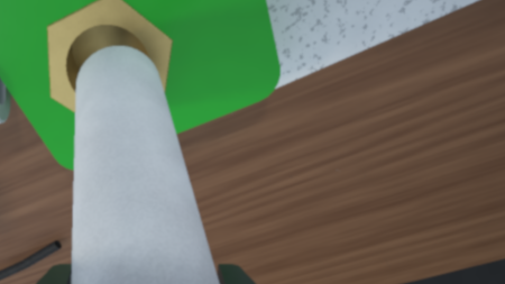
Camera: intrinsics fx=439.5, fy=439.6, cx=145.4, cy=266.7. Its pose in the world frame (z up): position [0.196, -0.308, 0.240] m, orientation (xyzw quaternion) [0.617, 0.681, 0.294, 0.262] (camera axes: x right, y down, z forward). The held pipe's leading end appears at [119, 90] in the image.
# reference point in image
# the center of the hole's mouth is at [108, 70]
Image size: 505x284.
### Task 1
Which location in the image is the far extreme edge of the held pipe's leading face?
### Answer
[114, 129]

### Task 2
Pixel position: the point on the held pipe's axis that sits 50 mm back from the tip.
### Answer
[127, 158]

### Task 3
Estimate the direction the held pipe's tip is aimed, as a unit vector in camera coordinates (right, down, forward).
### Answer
[-0.10, -0.72, 0.69]

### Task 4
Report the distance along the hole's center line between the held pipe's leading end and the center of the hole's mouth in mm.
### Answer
11.7 mm

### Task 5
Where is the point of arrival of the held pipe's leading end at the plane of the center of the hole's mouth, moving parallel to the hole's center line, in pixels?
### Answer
[120, 78]

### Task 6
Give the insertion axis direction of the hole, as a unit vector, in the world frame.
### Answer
[0.00, 0.00, -1.00]

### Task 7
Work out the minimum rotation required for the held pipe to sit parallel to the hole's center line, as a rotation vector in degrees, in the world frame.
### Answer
[5, 1, 0]

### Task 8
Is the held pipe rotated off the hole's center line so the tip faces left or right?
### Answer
Left

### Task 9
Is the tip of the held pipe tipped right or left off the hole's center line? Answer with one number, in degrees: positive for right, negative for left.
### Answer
-5

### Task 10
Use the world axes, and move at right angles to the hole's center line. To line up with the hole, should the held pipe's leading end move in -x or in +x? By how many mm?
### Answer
-x, 2.6 mm

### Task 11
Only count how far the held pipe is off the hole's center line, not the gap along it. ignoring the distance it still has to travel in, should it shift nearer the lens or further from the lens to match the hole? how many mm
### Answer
nearer the lens, 2.4 mm

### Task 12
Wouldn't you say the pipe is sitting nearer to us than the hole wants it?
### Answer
No

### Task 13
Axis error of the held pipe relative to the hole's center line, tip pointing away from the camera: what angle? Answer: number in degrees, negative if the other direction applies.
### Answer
+1

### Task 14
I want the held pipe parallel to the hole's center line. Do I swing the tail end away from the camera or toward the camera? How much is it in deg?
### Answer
Away, 1°

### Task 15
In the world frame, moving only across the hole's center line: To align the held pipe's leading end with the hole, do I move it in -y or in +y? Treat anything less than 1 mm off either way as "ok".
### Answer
-y

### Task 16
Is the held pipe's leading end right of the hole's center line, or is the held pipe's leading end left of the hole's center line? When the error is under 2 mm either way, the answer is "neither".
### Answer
Right

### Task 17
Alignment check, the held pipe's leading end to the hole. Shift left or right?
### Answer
Left

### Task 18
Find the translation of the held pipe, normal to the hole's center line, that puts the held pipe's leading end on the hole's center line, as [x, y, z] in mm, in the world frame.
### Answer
[-2.6, -4.9, 0.0]
